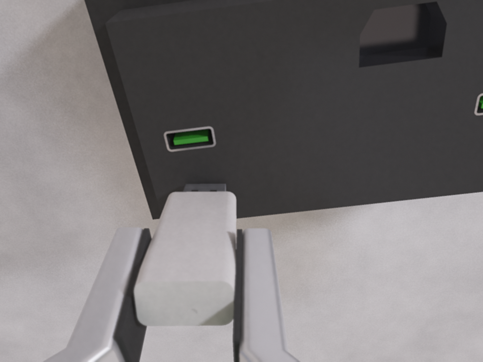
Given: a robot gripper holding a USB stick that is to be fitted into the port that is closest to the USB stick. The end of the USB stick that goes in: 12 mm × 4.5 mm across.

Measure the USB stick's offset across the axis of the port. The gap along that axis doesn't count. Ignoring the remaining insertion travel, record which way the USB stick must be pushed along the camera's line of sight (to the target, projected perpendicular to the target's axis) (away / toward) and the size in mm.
Toward, 15.4 mm

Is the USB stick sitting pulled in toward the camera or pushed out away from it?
Pushed out away from the camera, 15.4 mm.

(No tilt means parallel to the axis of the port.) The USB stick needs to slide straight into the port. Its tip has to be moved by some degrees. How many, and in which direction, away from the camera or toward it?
11 degrees, toward the camera.

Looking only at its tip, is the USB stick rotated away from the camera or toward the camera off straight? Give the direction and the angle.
Away from the camera, 11°

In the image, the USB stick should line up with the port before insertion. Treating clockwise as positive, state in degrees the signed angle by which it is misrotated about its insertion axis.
+7°

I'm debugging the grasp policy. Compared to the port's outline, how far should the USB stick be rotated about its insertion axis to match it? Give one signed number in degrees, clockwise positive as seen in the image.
-7°

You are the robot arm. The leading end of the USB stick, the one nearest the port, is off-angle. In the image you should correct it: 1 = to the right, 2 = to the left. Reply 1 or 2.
2

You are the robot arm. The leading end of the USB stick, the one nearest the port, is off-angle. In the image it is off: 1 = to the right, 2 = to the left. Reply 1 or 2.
1

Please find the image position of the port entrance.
x=190, y=139

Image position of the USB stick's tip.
x=205, y=190

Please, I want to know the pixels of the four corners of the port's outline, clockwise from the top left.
x=165, y=133, x=211, y=128, x=214, y=144, x=169, y=150

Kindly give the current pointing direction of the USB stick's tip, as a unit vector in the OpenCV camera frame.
[-0.01, -0.38, 0.93]

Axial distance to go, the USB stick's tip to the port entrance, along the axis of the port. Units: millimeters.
1.5 mm

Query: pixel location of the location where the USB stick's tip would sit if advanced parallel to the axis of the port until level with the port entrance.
x=206, y=187

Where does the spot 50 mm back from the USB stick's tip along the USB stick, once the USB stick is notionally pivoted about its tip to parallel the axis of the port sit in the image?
x=191, y=336
